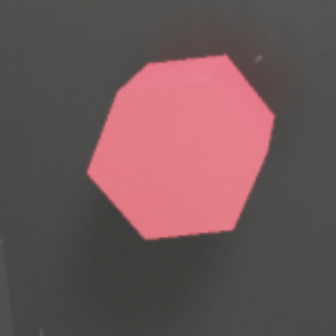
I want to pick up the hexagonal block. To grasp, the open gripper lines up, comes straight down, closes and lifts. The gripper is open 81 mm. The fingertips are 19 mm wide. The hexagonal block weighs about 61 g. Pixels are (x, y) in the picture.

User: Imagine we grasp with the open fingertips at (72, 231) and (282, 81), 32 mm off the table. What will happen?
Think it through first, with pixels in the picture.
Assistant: Way in: clear.
The fingers overlap it by 5 mm from their tips.
Width at the pads: 45 mm
Once gripped, the pads press on it head-on.
Weight: about 61 g
Center of mass: (187, 142), 1 mm horizontally from the middle of where it's gripped
The pads can hold that.
Answer: It's held firmly, and lifts cleanly.
